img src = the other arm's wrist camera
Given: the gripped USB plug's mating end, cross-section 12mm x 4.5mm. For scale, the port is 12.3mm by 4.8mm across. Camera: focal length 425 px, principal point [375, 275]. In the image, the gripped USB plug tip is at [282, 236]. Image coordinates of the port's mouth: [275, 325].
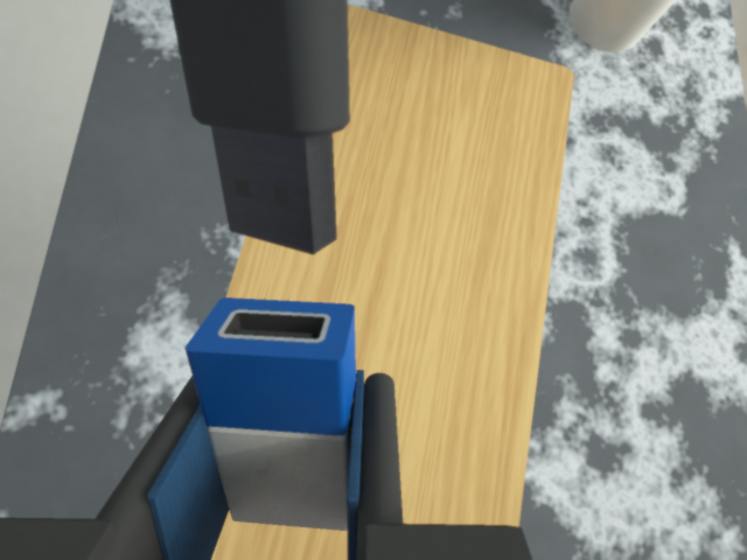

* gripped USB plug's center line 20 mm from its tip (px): [259, 29]
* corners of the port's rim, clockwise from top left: [236, 312], [325, 317], [318, 339], [222, 334]
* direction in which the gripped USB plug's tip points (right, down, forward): [-0.01, 0.87, 0.50]
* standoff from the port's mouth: 13.3 mm
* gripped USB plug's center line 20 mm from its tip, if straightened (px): [259, 29]
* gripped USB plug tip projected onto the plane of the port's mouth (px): [292, 331]
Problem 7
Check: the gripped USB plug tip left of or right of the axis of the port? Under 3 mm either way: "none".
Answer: none
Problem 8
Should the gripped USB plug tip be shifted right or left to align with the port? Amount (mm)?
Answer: left, 2.0 mm
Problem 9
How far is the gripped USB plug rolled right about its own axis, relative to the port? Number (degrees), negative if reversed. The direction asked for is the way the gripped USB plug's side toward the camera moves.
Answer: -25
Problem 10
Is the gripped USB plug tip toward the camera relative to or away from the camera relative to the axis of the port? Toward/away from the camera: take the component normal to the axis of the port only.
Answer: toward
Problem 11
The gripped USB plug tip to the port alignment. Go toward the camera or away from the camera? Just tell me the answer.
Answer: away
